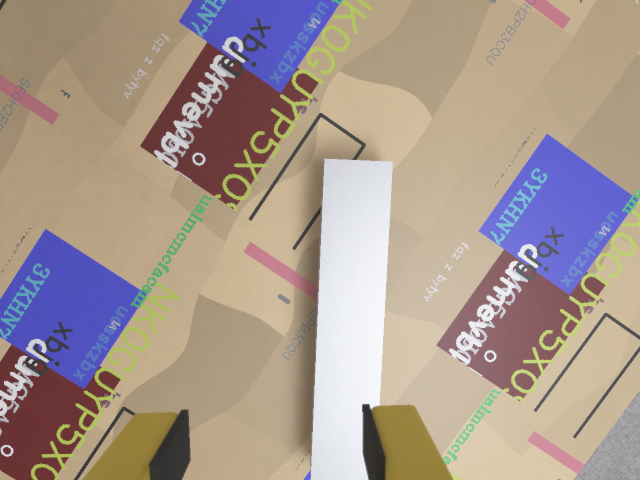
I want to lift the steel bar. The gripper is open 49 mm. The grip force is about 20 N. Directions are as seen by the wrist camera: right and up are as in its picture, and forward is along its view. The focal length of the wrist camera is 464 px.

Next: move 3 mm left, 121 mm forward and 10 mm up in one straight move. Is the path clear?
Yes.

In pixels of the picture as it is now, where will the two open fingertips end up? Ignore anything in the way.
(245, 322) and (335, 320)

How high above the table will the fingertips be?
41 mm

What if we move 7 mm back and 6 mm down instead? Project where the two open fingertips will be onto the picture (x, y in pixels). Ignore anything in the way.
(182, 468) and (364, 462)

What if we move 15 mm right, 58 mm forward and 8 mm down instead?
(266, 394) and (386, 390)
